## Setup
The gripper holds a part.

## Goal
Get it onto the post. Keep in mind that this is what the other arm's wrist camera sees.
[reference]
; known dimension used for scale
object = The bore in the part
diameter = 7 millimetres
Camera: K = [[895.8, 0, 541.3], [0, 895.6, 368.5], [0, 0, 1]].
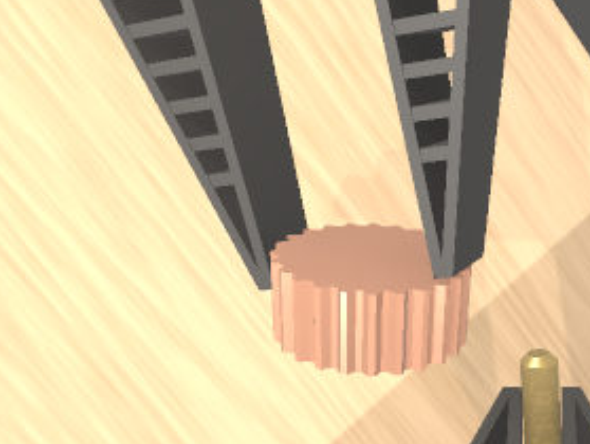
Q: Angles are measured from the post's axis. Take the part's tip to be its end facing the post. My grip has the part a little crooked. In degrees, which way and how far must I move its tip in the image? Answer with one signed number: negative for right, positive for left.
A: -8°

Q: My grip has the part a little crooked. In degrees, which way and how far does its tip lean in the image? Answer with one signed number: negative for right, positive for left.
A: 8°

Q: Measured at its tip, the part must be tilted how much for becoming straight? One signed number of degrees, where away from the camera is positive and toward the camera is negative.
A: -6°

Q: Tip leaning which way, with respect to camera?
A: Away from the camera.

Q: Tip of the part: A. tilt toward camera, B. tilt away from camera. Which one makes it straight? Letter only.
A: A

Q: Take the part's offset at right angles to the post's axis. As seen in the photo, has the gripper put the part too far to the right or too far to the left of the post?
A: It has put it too far to the left.

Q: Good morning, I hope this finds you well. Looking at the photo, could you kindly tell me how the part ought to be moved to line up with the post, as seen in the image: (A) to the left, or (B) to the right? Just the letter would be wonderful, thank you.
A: B

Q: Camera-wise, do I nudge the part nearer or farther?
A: nearer

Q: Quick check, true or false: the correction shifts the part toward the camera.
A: True

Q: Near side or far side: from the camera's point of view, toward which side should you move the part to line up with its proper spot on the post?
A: Near side
